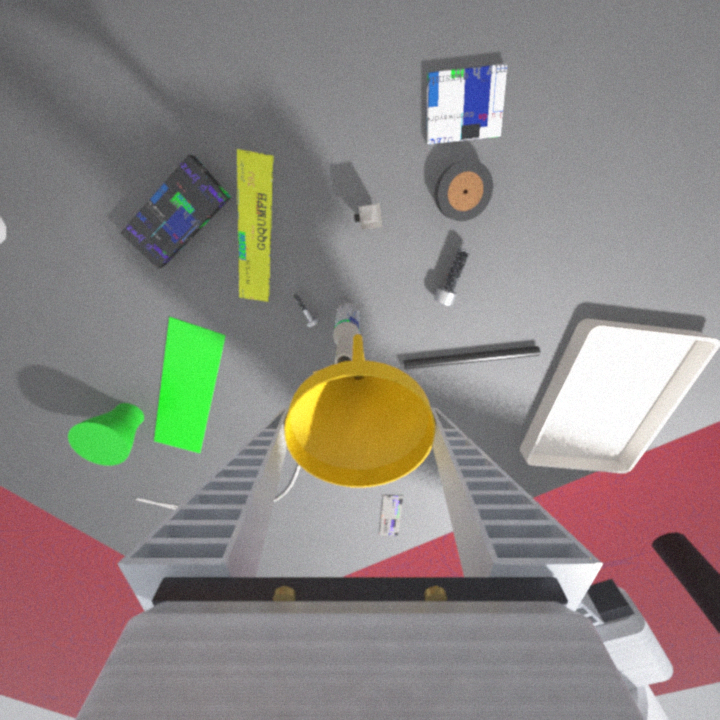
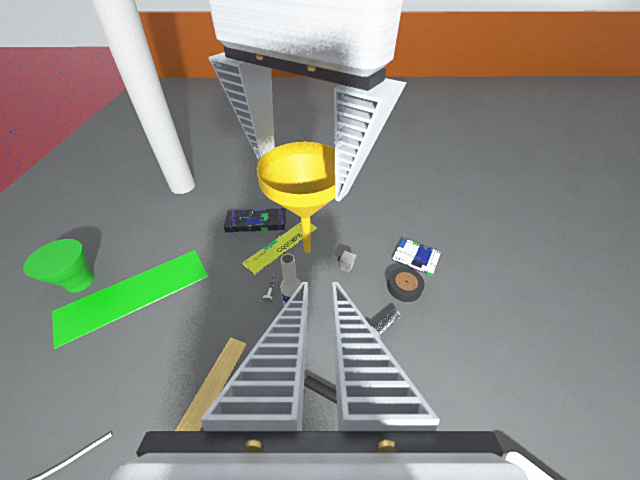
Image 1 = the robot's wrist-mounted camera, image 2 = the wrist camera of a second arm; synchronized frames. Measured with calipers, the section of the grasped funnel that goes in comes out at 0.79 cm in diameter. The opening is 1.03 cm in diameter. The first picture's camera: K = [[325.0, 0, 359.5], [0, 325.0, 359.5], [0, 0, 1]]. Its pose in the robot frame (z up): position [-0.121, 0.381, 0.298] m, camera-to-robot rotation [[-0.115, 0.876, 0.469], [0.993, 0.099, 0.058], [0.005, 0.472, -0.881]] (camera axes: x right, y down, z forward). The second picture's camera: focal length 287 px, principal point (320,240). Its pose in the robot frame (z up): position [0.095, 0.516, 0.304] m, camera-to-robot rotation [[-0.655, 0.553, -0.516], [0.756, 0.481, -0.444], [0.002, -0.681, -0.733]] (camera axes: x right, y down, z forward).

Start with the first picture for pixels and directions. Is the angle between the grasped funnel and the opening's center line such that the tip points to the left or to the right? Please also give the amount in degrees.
1° left
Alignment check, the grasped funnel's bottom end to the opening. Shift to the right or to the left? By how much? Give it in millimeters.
8.4 mm left
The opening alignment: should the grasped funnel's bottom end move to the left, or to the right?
Left
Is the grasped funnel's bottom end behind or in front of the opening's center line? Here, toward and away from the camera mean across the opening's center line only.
In front
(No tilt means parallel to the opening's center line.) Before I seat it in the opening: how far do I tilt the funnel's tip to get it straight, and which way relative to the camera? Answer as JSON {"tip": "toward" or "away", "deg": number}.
{"tip": "away", "deg": 2}
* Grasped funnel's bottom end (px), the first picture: (357,338)
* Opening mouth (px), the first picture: (344,362)
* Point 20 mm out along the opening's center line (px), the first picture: (343,377)
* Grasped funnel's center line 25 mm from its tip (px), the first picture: (358,356)
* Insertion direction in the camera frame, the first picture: [0.00, -0.47, 0.88]
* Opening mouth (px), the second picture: (287,258)
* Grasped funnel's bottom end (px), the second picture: (307,250)
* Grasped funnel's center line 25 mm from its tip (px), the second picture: (306,232)
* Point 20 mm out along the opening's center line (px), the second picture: (285,244)
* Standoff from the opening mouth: 0.3 mm
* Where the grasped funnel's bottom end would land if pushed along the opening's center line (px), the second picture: (307,250)
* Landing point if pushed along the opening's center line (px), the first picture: (357,338)
